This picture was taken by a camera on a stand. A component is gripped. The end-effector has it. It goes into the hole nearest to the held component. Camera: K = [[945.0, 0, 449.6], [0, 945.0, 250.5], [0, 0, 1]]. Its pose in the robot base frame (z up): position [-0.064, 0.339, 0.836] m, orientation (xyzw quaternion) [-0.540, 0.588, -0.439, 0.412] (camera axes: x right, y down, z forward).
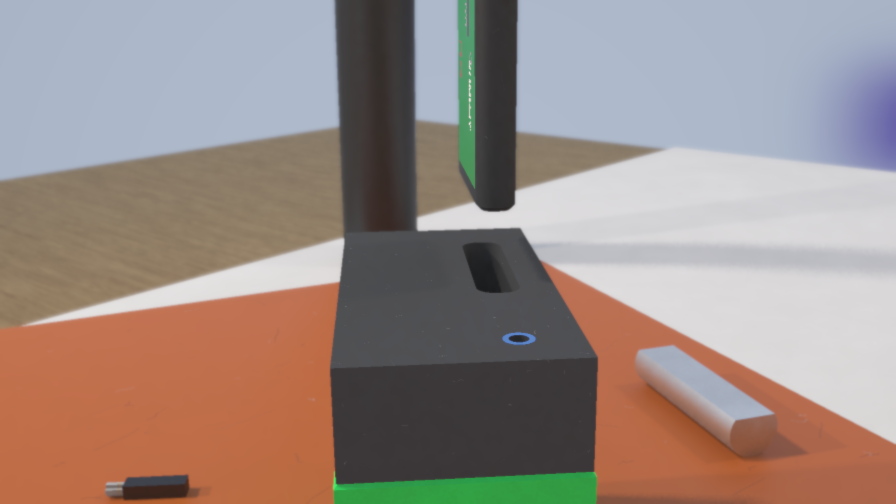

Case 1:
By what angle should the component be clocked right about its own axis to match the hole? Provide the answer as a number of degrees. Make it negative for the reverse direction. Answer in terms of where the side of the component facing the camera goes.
-1.5

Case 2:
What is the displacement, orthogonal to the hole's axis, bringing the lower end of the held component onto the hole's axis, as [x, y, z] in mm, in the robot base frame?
[-8.7, 0.0, 0.0]

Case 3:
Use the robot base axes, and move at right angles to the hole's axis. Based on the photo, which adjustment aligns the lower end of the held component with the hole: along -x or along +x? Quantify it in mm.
-x, 8.7 mm

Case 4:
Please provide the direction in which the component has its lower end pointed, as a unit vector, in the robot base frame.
[0.03, 0.00, -1.00]

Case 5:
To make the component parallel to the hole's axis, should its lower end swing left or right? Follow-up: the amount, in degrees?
right, 0.1°

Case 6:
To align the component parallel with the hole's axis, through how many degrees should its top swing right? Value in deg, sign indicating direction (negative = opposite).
-0.1

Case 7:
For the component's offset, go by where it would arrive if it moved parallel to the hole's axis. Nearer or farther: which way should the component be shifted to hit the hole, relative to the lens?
Nearer

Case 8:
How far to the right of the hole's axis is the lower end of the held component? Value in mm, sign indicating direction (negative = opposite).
-1.0

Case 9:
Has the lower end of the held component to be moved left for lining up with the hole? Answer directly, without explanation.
no

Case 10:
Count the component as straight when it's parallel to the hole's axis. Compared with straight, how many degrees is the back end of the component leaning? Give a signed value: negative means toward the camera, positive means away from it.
-2.0°

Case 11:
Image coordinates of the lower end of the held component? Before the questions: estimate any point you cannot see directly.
(485, 190)

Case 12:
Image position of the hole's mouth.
(489, 265)

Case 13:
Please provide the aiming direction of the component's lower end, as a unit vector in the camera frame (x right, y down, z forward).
[0.01, 0.95, 0.31]

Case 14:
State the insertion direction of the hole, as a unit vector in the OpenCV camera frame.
[0.01, 0.96, 0.27]

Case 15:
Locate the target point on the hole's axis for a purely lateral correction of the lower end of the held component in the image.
(489, 197)
